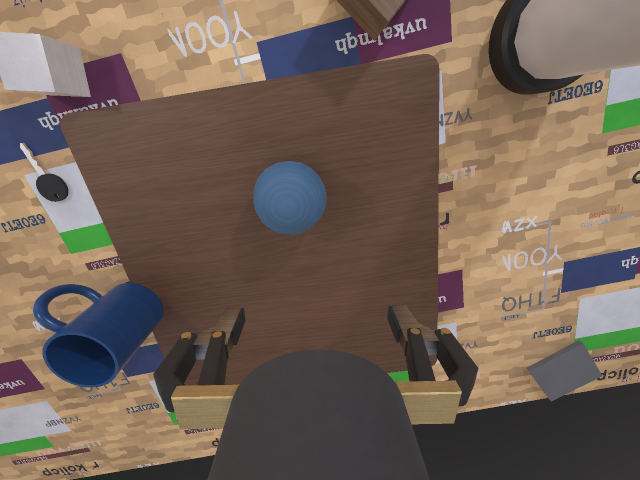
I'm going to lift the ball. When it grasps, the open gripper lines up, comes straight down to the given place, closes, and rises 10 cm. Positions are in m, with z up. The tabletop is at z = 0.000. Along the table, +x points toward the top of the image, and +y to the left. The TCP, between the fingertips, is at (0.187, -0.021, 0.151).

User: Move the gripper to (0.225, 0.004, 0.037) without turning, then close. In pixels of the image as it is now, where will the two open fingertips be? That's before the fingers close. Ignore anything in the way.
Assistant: (241, 203) and (334, 202)

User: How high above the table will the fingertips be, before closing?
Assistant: 0.037 m

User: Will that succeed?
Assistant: Yes
